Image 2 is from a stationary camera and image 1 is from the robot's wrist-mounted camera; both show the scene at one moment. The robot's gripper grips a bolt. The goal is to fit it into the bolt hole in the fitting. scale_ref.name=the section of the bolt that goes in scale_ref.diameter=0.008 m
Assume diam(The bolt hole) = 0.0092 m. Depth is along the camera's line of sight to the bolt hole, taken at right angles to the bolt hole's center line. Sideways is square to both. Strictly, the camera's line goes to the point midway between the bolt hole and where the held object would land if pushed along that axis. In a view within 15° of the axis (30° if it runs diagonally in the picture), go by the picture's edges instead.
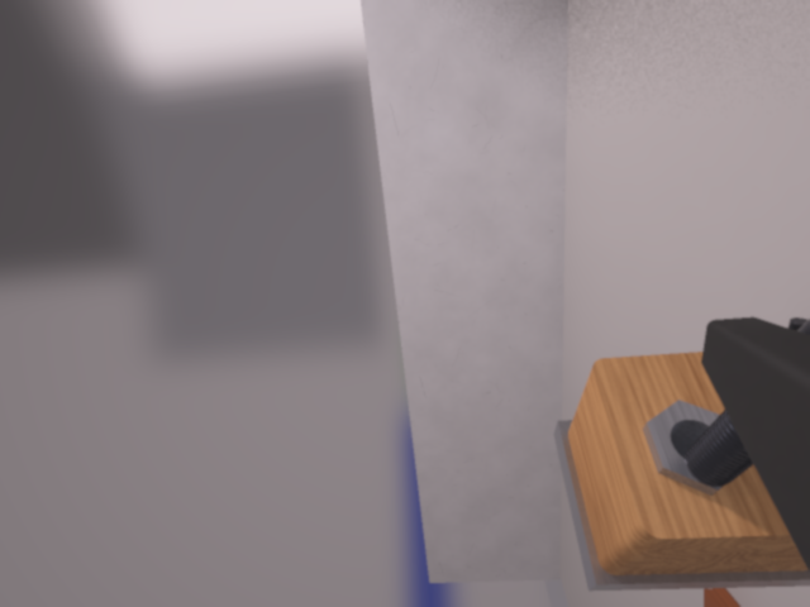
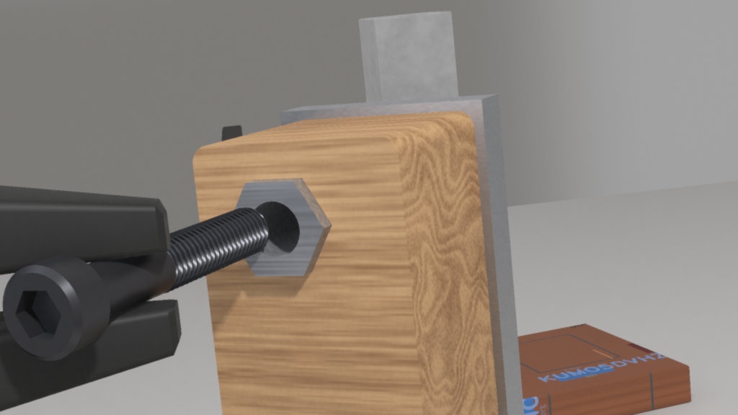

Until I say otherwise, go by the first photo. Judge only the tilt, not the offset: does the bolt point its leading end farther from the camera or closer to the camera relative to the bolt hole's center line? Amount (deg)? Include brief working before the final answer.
Leading end at (707, 466)
10 mm back along its center line: (731, 444)
If it were straight, that would be at (731, 444)
The difference has a component of 0.0 px closer to the camera
At about 5.08 px/mm, that's 0.0 / 5.08 = 0.0 mm
Its back end leans asin(0.0 / 10) = 0° that way
So: 0°
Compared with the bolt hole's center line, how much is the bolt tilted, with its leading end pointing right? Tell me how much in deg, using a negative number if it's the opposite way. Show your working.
Leading end at (707, 466)
10 mm back along its center line: (731, 444)
If it were straight, that would be at (731, 444)
The difference has a component of 0.1 px right
At about 7.49 px/mm, that's 0.1 / 7.49 = 0.0 mm
Its back end leans asin(0.0 / 10) = 0° that way
So: 0
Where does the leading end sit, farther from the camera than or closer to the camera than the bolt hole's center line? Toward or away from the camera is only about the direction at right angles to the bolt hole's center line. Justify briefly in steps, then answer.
The first photo: leading end at (707, 466), bolt hole at (697, 442)
The second photo: leading end at (248, 230), bolt hole at (274, 229)
Let g be the gap along the axis, d the offset away from the first photo's camera, and s the offset to the right in the first photo
s ≈ 3.8 mm
In the first photo it looks -2.3 mm out along the axis: 0.54 g + 0.84 d - 0.03 s = -2.3
In the second photo it looks 3.8 mm out along the axis: 0.51 g - 0.25 d + 0.82 s = 3.8
Solving: g = 0.0 mm, d = -2.6 mm
So: Closer
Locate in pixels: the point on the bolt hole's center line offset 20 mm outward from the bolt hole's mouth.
(744, 390)
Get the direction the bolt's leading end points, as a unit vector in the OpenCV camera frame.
[0.12, 0.63, 0.76]
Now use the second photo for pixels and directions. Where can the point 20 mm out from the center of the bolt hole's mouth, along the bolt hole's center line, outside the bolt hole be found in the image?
(210, 256)
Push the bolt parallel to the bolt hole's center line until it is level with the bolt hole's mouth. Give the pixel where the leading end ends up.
(249, 230)
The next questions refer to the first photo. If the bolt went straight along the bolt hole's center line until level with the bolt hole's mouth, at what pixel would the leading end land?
(707, 466)
